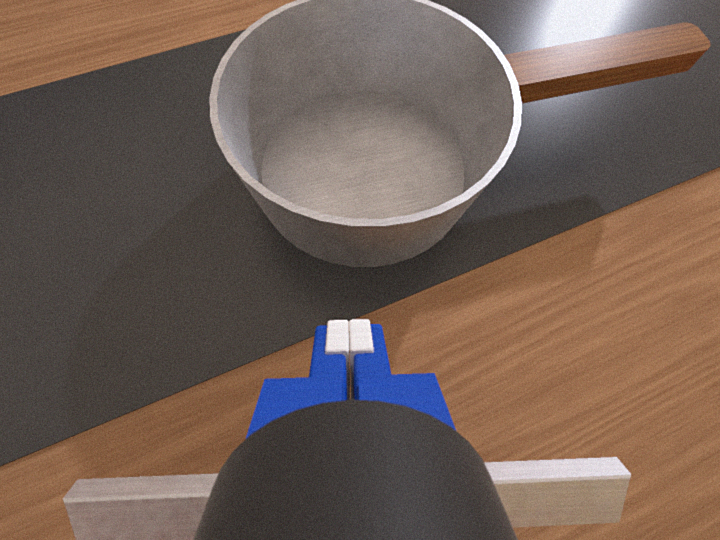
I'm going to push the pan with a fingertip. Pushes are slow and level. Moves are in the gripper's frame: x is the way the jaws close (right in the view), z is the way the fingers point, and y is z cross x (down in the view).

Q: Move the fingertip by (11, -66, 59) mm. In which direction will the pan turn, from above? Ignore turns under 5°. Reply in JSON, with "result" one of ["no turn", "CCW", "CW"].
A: {"result": "no turn"}

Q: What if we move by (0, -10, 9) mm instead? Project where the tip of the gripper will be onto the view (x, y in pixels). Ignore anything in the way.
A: (348, 315)

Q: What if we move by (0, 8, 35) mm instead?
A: (348, 326)

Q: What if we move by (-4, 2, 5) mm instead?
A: (338, 347)
